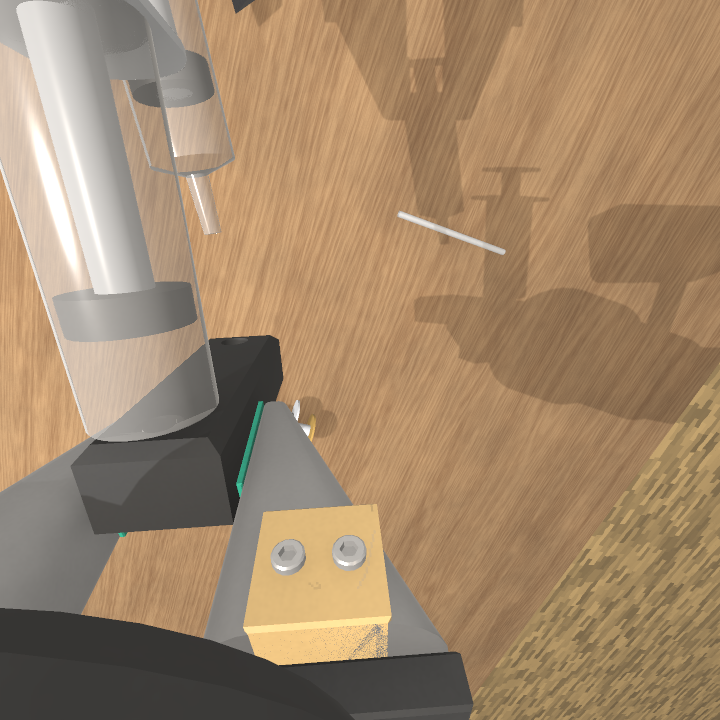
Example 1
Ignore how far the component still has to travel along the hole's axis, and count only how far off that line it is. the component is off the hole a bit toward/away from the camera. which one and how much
toward, 3.5 mm
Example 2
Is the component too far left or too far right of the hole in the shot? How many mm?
Left, 1.2 mm
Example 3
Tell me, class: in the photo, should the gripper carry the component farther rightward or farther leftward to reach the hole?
It should carry it farther rightward.
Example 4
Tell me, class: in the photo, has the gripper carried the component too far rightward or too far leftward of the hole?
It has carried it too far leftward.
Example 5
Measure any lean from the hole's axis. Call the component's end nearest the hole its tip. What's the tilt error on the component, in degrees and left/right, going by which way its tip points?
6° right
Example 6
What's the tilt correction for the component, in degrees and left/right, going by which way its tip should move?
6° left
